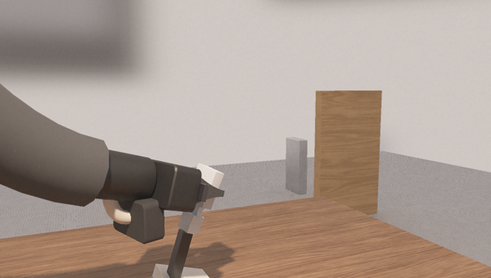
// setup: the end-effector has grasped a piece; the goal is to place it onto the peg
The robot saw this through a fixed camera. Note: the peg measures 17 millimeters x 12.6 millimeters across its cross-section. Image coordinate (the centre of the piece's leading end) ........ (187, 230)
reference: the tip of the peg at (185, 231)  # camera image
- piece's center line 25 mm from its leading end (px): (195, 210)
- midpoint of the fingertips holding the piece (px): (209, 189)
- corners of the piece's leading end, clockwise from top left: (176, 225), (188, 227), (198, 234), (186, 232)
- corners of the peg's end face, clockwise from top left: (178, 228), (188, 229), (193, 234), (183, 232)
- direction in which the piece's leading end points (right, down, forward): [-0.35, 0.93, -0.03]
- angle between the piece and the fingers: 94.3°
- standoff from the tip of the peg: 2 mm
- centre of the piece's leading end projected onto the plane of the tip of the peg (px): (187, 231)
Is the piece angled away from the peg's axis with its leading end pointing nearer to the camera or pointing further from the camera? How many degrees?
0.9° nearer
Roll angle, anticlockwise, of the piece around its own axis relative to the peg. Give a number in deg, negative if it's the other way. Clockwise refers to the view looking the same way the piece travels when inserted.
+16.6
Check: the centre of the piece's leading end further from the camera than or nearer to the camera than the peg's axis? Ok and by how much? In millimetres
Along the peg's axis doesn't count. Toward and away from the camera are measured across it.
Unclear from this view: probably between 13 mm nearer and 6 mm further. A closer look or another angle would help.
